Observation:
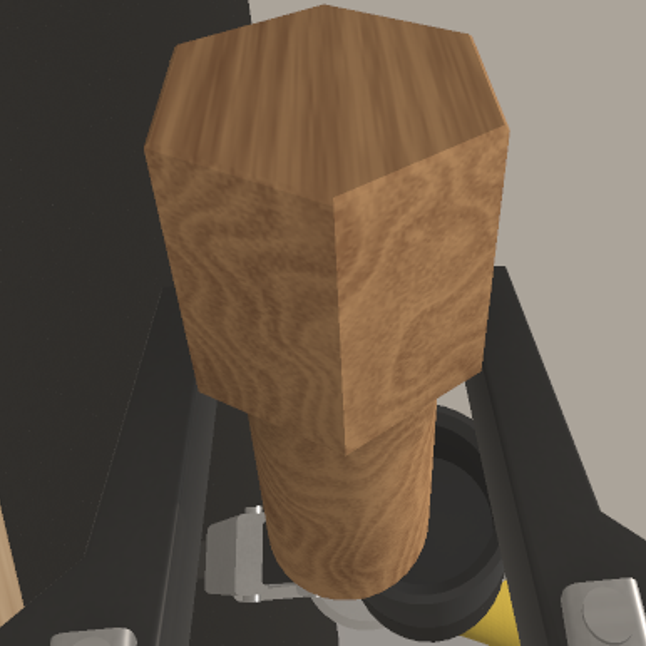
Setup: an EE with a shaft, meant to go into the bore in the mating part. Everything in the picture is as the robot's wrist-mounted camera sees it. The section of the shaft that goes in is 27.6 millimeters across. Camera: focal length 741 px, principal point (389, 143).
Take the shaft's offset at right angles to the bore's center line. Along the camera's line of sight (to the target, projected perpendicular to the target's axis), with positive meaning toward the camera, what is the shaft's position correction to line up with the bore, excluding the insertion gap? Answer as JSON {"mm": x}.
{"mm": -2.8}
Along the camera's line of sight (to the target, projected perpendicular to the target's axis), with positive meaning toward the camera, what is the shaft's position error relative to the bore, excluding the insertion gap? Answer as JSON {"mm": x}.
{"mm": 2.8}
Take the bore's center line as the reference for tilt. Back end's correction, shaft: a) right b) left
b
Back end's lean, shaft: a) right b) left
a
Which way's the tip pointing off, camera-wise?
Toward the camera.
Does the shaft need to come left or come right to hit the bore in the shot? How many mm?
Right, 13.3 mm
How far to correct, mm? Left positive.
-13.3 mm
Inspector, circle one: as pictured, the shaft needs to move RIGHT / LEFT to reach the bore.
Right
